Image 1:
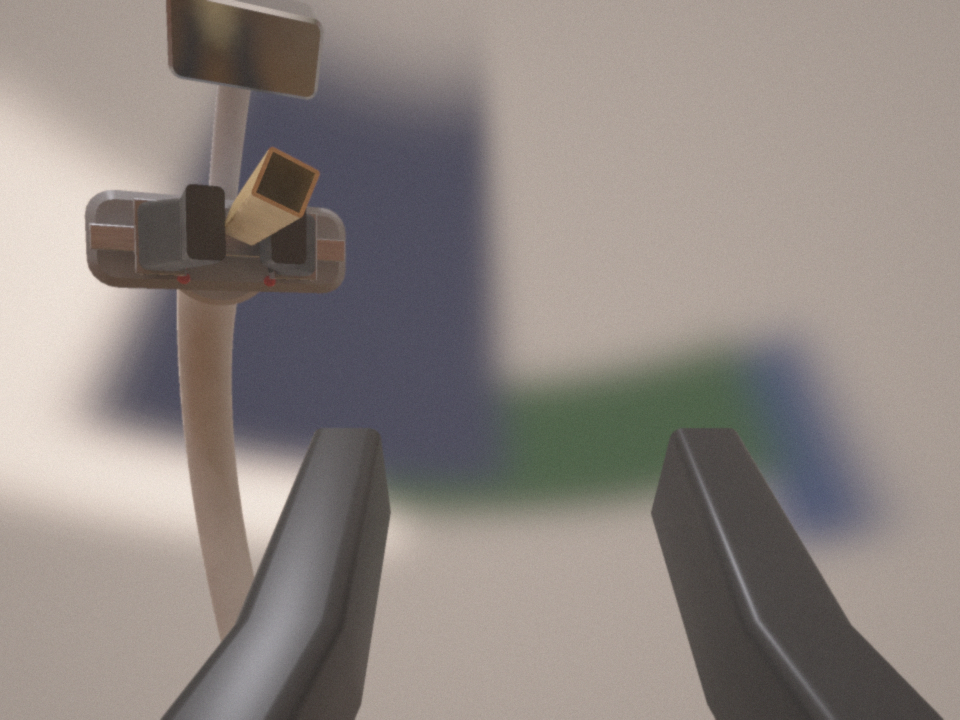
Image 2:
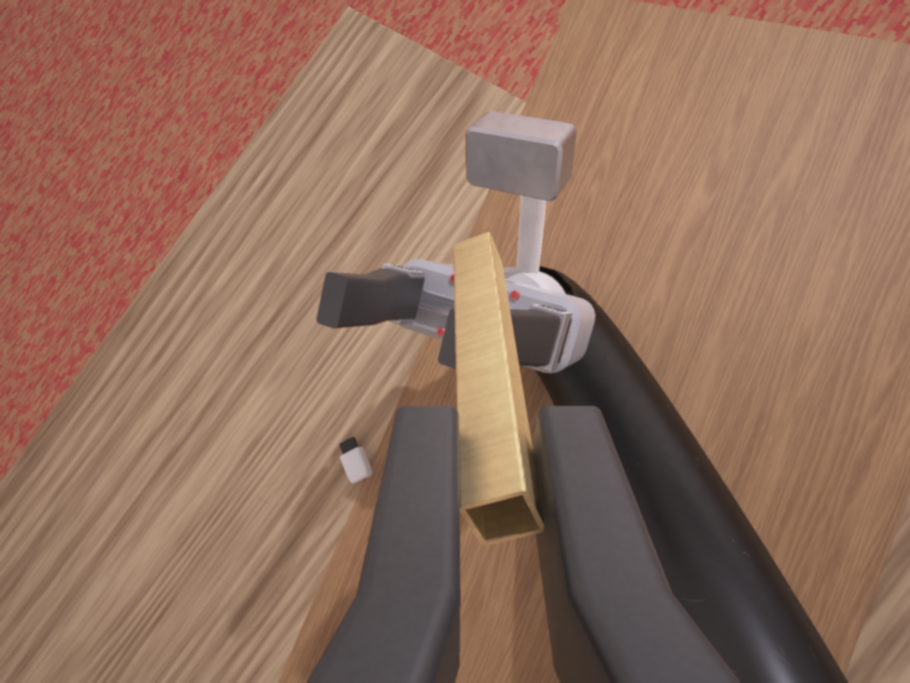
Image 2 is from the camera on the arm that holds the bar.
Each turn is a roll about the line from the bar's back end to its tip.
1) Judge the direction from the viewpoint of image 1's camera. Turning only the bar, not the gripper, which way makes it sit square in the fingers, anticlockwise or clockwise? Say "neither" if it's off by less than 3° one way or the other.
Anticlockwise
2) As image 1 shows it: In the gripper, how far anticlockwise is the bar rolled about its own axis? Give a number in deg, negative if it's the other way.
-22
